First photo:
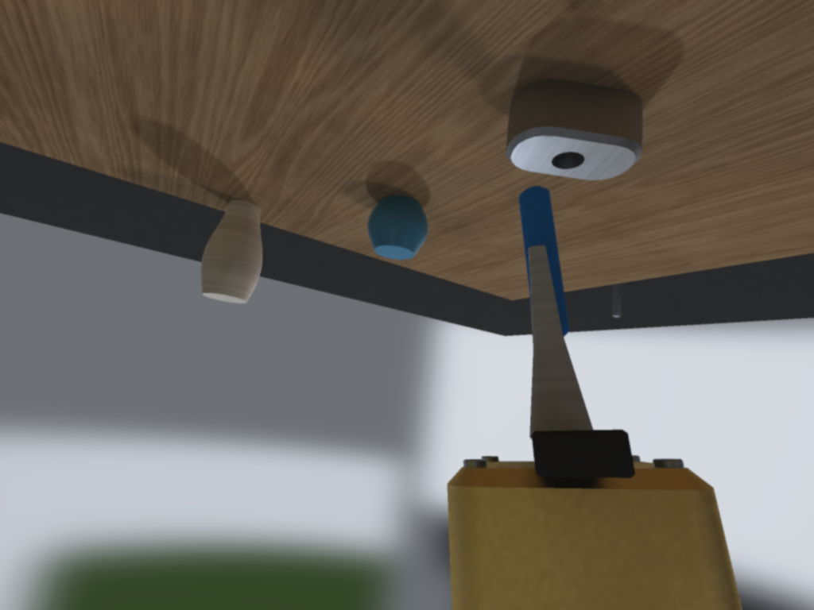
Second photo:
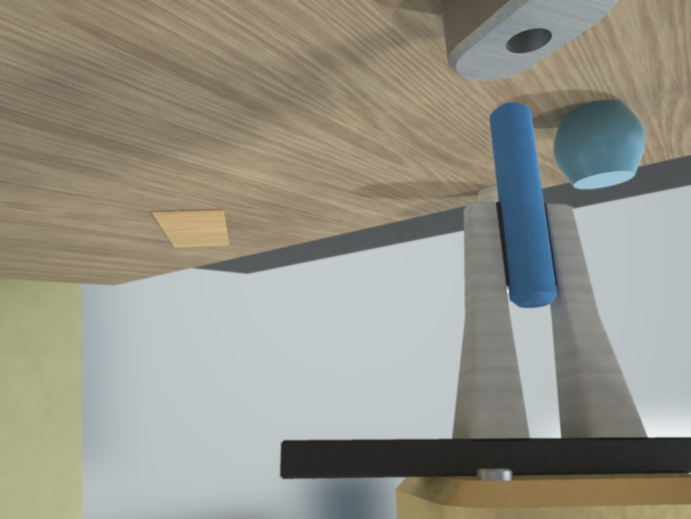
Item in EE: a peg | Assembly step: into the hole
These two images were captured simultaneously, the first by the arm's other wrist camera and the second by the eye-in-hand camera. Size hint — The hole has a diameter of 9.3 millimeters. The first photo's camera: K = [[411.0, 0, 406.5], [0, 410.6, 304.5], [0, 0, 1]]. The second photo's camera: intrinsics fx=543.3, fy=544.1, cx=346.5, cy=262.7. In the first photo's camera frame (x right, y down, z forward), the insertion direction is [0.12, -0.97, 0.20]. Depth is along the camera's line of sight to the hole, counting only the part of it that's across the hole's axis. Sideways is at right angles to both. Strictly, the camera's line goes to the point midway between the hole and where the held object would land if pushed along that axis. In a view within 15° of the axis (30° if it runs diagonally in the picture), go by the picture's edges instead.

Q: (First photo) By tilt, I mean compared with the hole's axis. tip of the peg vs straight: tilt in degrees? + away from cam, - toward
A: +5°
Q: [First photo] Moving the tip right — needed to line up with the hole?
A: Yes
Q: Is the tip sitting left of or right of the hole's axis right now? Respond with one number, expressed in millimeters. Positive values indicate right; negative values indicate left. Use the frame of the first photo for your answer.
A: -9
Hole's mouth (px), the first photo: x=567, y=160
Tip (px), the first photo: x=533, y=191
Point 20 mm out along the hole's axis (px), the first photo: x=564, y=222
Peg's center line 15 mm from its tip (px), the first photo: x=539, y=236
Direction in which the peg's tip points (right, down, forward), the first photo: [-0.01, -0.94, 0.33]
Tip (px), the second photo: x=509, y=110
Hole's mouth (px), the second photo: x=528, y=41
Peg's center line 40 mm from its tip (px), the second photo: x=531, y=282
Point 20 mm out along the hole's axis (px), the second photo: x=541, y=131
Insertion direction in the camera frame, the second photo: [-0.08, -0.98, 0.16]
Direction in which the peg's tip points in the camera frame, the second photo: [-0.01, -0.94, 0.33]
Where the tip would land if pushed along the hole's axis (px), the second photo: x=503, y=64
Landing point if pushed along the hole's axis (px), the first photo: x=535, y=158
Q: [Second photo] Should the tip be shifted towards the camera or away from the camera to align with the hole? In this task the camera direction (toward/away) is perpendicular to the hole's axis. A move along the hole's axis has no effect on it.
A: Towards
